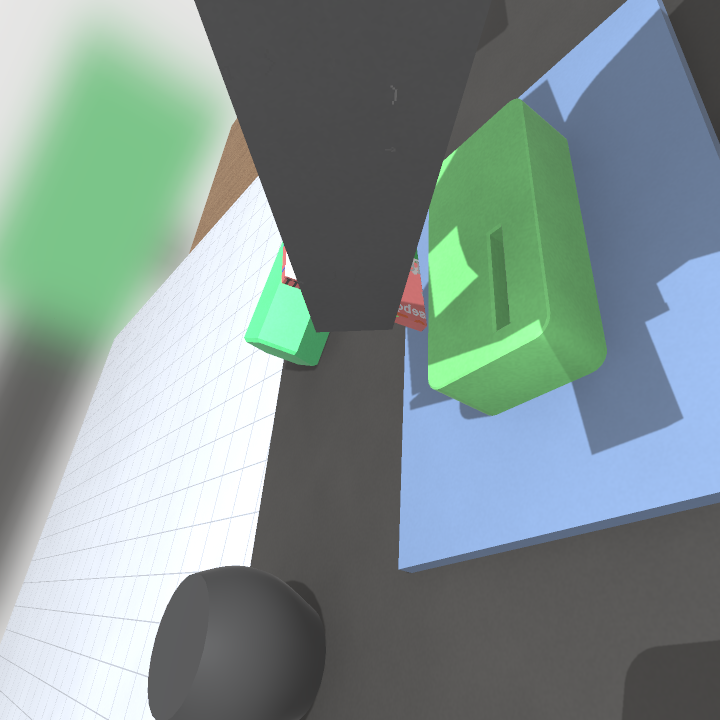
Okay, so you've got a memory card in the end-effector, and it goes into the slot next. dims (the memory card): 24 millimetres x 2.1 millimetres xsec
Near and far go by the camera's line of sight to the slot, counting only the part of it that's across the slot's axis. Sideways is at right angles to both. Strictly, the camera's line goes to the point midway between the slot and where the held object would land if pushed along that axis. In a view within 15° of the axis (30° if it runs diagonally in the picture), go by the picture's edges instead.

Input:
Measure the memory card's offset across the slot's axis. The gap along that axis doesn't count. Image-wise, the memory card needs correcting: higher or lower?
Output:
Higher

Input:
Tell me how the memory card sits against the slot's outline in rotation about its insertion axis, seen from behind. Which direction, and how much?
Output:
Counterclockwise, 5.5 degrees

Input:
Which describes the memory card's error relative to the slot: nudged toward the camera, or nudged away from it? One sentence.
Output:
It's nudged away from the camera.

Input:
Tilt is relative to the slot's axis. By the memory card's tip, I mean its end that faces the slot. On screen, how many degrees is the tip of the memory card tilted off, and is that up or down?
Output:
7.6°, up

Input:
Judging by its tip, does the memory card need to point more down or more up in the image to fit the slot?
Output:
down

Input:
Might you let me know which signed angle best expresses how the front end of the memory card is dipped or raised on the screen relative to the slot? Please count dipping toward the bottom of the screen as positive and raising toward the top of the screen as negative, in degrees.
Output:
-7.6°
